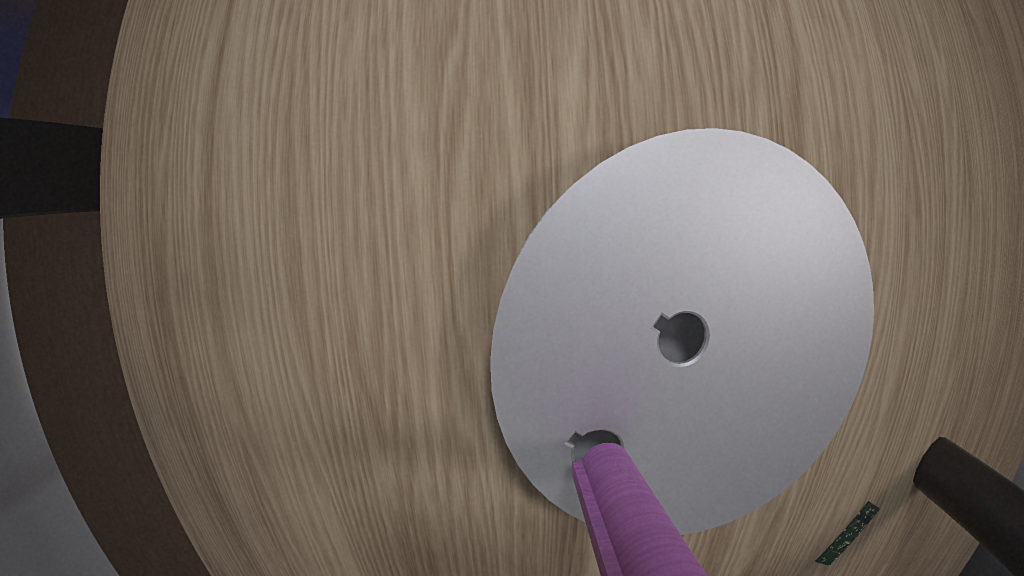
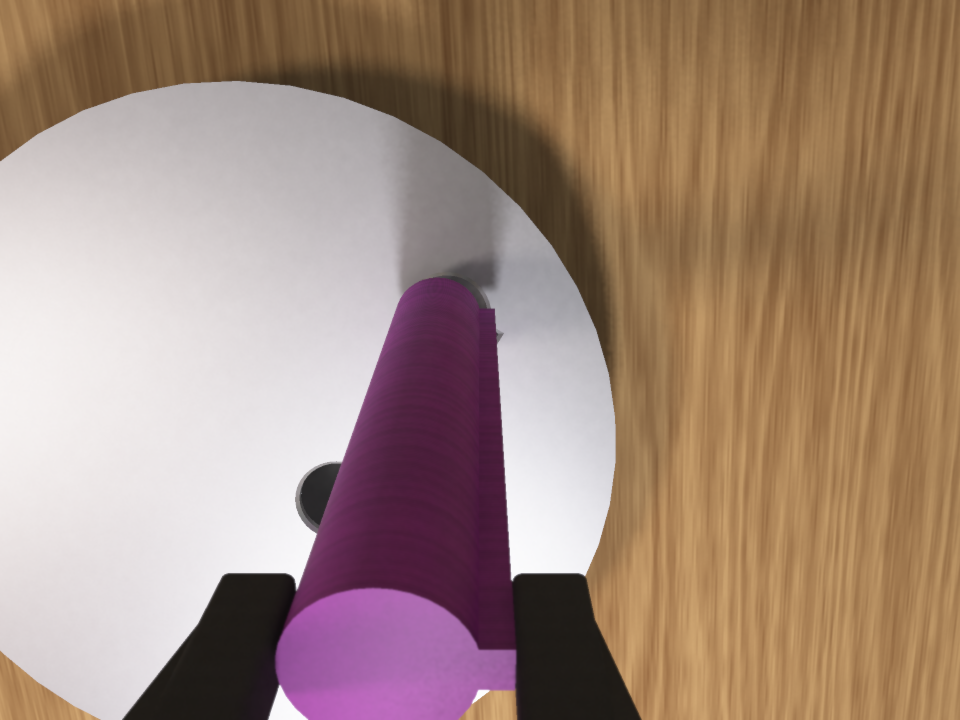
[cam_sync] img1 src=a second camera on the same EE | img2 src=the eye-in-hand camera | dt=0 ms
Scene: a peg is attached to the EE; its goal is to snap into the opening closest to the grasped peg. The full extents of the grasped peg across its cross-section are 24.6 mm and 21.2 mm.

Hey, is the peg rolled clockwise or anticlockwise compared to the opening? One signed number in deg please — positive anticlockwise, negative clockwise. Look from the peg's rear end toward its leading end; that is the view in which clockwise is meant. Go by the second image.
+31
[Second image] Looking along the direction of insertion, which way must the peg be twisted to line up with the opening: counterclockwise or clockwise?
clockwise
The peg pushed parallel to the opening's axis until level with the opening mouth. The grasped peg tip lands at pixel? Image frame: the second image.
(439, 312)
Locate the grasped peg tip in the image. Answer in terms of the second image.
(438, 318)
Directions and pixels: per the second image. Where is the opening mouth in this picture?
(446, 316)
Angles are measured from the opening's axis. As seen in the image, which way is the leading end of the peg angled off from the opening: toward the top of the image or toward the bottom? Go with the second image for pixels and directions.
top
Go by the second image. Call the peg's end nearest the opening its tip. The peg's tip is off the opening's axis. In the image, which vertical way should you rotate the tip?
Down
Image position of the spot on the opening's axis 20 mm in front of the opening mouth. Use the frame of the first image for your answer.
(605, 479)
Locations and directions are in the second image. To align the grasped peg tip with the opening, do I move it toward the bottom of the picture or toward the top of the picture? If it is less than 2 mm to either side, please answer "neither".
neither
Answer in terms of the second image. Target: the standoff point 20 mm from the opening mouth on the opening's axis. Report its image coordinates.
(445, 331)
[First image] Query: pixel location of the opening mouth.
(597, 452)
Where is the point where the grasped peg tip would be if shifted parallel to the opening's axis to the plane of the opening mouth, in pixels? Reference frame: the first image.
(602, 454)
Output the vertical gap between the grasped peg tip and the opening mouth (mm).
8.9 mm
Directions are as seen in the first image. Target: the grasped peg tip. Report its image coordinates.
(605, 465)
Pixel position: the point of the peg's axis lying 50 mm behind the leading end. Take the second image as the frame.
(423, 409)
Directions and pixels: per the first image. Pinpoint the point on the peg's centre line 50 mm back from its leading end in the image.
(638, 534)
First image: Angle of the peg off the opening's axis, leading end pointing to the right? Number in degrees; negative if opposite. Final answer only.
-5
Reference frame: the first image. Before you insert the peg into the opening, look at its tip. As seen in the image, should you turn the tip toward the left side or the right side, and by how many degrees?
The right side, 5 degrees
